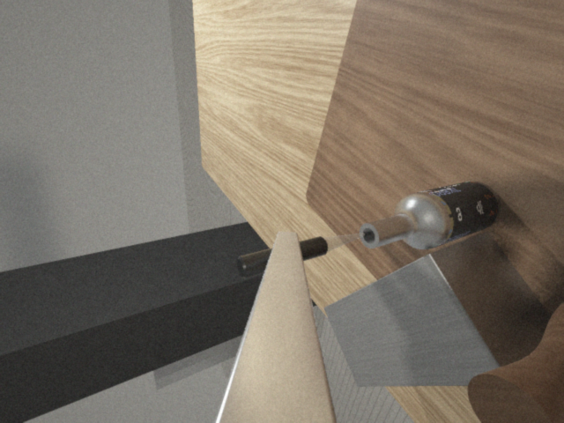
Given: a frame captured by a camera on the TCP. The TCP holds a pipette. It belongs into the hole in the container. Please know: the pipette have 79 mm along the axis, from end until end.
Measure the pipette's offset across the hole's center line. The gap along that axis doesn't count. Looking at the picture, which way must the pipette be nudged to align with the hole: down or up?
Down

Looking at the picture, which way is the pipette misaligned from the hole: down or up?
Up
